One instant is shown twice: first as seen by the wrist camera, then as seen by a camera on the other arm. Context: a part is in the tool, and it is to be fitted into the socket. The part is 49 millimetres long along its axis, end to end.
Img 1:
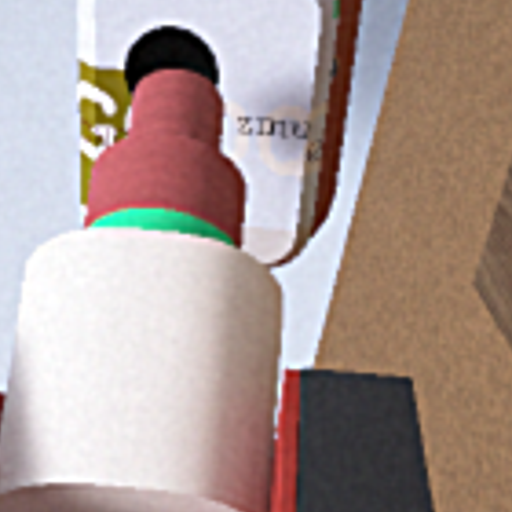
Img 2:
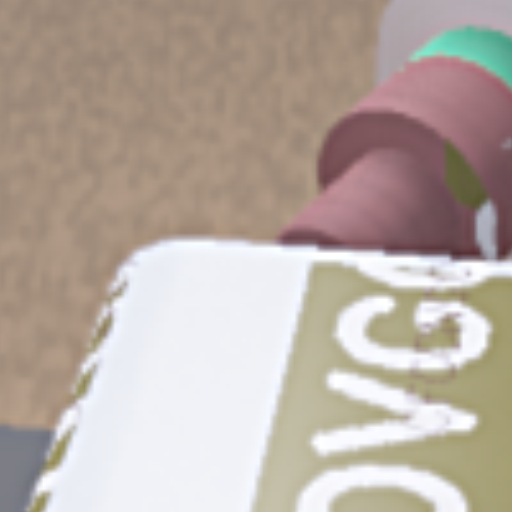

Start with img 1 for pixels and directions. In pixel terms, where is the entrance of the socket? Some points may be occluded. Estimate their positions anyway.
(171, 73)
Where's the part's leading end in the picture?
(179, 100)
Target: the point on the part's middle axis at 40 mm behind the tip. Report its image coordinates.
(138, 442)
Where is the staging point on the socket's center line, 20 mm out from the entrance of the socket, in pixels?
(157, 153)
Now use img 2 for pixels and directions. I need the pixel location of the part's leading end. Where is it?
(325, 285)
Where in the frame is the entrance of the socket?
(326, 367)
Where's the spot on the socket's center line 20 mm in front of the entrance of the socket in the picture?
(364, 195)
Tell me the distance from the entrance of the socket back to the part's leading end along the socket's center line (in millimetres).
10.9 mm
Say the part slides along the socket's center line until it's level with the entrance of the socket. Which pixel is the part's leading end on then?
(302, 383)
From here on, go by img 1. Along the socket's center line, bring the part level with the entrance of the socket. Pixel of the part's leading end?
(185, 60)
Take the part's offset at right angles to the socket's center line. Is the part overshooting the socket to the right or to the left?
right
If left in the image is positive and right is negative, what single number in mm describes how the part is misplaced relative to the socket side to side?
-1.3 mm
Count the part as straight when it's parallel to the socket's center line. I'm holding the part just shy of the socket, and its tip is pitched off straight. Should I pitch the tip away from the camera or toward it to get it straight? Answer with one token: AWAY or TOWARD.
AWAY
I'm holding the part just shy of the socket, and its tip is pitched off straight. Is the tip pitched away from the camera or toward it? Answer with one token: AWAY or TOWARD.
TOWARD
